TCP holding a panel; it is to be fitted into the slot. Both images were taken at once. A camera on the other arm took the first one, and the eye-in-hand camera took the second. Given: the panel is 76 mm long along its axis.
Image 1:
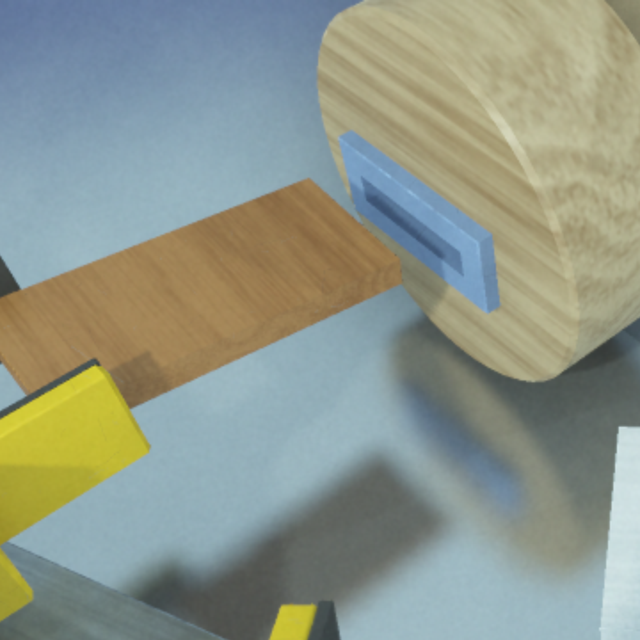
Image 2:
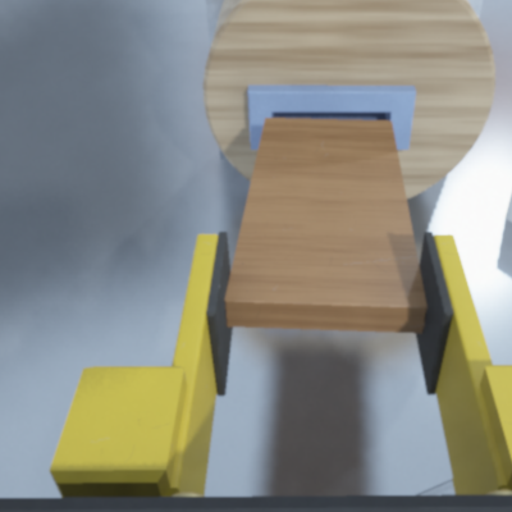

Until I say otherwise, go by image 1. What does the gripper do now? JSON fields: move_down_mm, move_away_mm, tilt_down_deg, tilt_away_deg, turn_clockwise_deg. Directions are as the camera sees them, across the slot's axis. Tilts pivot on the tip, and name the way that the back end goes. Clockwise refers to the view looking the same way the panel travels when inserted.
{"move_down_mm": 5.4, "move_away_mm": 2.9, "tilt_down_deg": 6, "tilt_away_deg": 2, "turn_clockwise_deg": 0}
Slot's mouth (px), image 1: [411, 225]
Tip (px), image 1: [355, 228]
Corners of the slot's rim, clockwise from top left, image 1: [360, 175], [460, 252], [464, 277], [366, 200]
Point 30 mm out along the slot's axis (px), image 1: [303, 288]
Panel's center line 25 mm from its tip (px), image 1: [254, 271]
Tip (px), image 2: [328, 129]
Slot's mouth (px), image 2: [331, 122]
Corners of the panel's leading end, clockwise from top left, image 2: [265, 117], [391, 120], [390, 140], [265, 137]
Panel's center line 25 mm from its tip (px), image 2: [327, 173]
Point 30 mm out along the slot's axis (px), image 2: [335, 180]
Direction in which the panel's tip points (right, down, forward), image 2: [0.04, -0.50, 0.86]
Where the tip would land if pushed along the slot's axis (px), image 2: [326, 105]
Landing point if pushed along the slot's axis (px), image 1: [403, 201]
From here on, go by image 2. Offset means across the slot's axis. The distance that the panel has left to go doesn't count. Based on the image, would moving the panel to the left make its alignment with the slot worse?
Yes
